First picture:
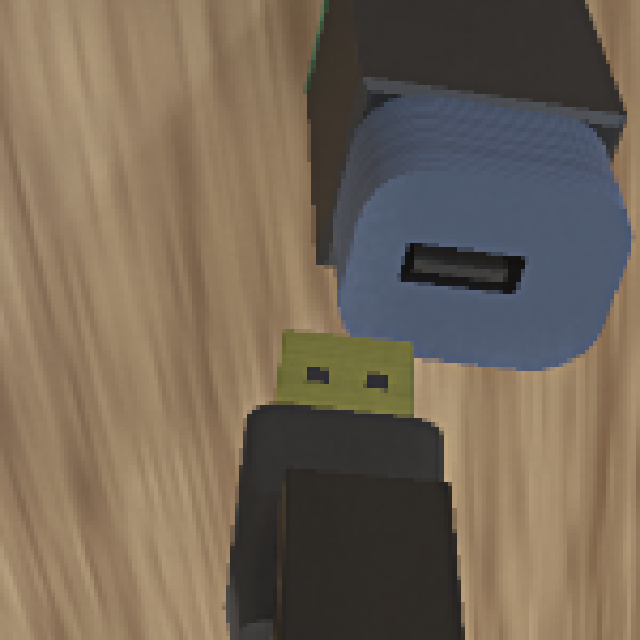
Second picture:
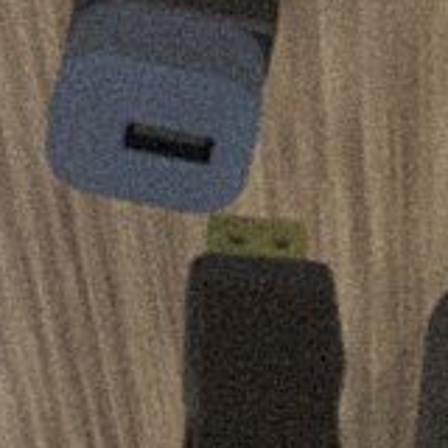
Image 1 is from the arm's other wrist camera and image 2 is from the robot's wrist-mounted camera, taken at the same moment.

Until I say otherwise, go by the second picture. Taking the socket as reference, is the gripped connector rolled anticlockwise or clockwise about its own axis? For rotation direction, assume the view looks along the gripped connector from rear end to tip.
Anticlockwise
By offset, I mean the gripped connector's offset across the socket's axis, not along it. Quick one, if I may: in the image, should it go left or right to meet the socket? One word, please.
left
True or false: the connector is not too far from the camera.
False
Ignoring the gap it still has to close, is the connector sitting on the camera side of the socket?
No
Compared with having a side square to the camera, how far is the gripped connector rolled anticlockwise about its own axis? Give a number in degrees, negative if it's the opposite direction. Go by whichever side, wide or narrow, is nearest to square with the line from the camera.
-9.9
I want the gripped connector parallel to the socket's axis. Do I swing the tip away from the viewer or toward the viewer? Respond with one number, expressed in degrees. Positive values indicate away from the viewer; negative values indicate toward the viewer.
-5.4
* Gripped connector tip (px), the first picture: [346, 351]
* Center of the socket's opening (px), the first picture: [462, 269]
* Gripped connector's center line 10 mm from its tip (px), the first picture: [342, 430]
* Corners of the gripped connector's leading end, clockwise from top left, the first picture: [283, 326], [414, 340], [407, 374], [278, 360]
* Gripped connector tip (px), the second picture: [254, 230]
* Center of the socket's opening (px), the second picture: [168, 143]
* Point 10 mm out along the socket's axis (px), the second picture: [159, 189]
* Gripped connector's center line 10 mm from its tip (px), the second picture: [257, 278]
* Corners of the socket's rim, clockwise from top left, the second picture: [125, 120], [216, 138], [209, 166], [120, 148]
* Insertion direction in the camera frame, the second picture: [0.05, -0.43, 0.90]
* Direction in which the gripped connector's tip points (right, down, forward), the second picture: [-0.03, -0.35, 0.93]
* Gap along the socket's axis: 14.9 mm
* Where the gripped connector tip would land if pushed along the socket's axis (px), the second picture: [259, 159]
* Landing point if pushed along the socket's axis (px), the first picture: [339, 255]
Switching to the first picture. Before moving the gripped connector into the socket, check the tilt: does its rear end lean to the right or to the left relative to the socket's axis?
Left
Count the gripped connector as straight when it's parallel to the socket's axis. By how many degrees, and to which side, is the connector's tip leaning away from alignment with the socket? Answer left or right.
5.1 degrees, right
